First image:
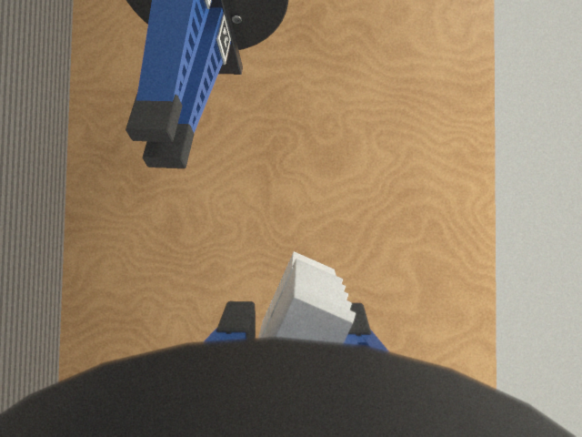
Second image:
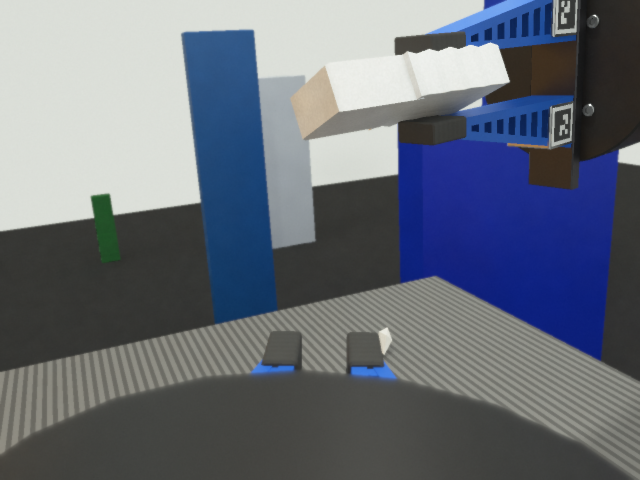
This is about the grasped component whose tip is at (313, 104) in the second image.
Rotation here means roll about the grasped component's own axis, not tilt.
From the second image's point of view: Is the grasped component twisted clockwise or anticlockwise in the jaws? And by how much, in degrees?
anticlockwise, 23 deg

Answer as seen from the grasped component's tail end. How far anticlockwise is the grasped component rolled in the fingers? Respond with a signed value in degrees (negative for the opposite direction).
-23

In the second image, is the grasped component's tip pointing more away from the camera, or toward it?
toward

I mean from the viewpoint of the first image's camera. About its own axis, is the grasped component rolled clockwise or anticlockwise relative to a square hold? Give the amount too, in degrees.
clockwise, 23 deg

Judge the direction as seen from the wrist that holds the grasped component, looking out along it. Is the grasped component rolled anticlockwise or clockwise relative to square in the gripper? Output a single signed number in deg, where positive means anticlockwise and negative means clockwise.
-23
